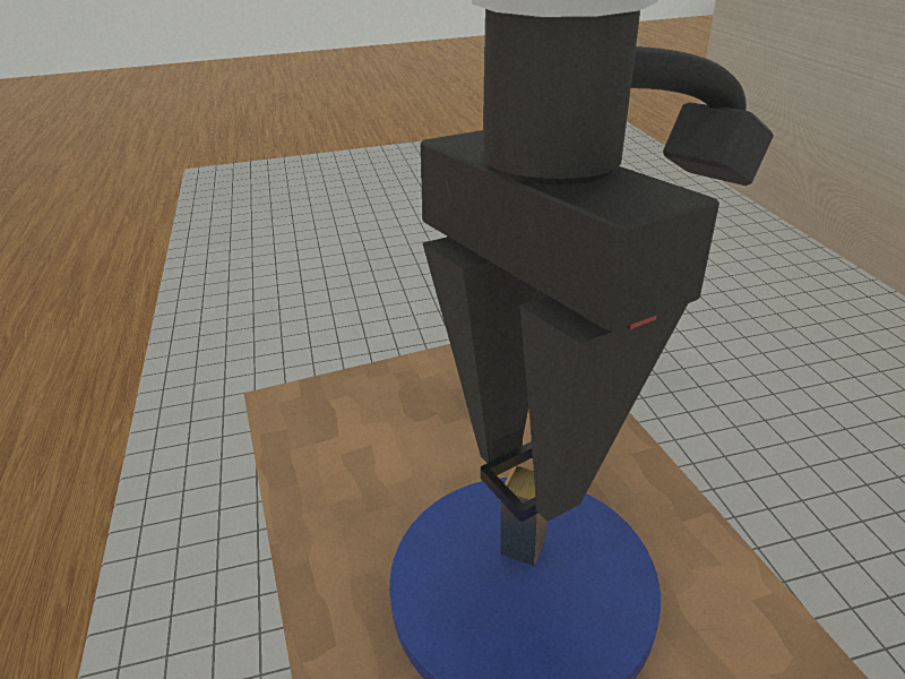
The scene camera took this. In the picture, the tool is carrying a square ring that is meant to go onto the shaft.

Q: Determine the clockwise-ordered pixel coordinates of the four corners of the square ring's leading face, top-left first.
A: (478, 477), (532, 450), (576, 492), (520, 523)
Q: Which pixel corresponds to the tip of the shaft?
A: (525, 480)
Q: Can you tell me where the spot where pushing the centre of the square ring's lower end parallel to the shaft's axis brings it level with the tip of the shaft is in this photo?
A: (527, 487)
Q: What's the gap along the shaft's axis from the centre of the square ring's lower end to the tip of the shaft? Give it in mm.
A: 2 mm
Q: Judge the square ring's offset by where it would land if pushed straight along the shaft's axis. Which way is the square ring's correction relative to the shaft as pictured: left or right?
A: Left
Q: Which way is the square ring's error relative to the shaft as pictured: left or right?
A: Right
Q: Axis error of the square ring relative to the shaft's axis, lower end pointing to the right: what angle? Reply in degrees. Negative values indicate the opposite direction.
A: -1
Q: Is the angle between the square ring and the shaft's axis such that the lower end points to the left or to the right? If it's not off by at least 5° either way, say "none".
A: none
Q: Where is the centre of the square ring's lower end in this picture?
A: (527, 484)
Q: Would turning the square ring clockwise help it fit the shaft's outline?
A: No.
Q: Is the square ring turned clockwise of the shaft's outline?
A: Yes.
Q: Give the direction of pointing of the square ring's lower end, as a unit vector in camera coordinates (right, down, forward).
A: [0.02, 0.82, 0.58]
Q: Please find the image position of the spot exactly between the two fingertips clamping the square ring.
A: (527, 482)
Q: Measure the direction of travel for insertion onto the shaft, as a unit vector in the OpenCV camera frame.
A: [0.04, 0.82, 0.57]
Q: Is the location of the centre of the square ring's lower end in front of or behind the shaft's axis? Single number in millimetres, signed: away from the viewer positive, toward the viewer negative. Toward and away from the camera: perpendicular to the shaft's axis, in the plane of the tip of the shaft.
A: -4
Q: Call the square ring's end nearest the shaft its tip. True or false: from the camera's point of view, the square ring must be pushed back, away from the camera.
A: True
